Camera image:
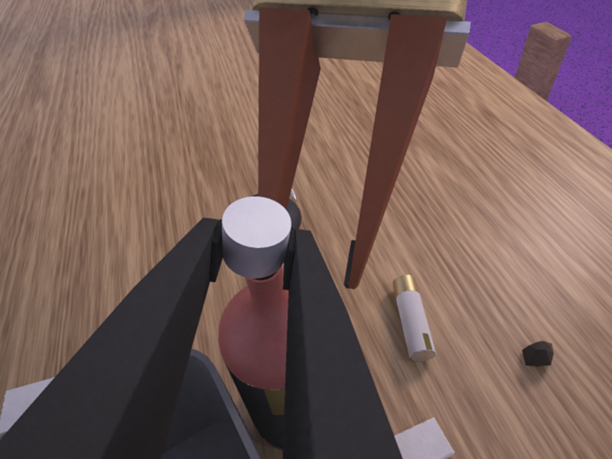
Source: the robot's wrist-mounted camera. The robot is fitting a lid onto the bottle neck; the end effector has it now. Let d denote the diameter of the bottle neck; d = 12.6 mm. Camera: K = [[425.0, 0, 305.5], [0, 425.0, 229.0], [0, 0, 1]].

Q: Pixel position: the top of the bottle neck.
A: (262, 267)

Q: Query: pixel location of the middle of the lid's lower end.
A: (254, 252)

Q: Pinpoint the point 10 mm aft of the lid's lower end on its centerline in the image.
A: (256, 230)

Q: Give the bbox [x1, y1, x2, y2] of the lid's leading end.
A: [222, 229, 285, 278]

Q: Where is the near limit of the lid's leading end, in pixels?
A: (259, 278)

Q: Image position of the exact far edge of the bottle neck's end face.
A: (259, 253)

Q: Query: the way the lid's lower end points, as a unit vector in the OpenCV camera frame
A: [-0.15, 0.65, 0.74]

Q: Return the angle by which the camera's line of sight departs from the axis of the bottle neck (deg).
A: 38.8°

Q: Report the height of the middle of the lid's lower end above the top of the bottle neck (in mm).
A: 13 mm

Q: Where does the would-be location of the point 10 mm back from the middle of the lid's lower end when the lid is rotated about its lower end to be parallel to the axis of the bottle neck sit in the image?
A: (248, 229)

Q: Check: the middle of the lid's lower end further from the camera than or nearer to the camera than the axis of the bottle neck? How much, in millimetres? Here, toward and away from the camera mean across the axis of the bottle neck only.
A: nearer, 5 mm

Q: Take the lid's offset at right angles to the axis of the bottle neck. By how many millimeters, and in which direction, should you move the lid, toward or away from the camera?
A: 5 mm away from the camera

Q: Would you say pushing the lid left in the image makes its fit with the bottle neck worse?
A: Yes

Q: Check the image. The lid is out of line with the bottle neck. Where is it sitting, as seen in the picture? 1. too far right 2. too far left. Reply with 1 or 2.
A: 2

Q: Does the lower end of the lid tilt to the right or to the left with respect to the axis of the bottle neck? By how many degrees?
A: left, 11.7°

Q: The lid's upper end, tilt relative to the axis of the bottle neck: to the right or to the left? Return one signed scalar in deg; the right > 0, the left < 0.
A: 11.7
